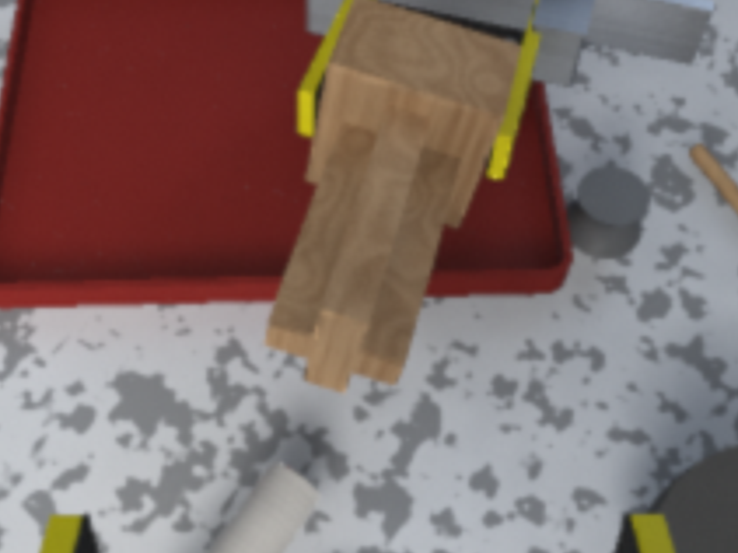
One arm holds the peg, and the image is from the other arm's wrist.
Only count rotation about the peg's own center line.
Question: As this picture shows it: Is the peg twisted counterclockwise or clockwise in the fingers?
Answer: clockwise
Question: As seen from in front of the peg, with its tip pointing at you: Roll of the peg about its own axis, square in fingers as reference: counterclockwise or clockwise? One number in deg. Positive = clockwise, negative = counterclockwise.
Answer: 8
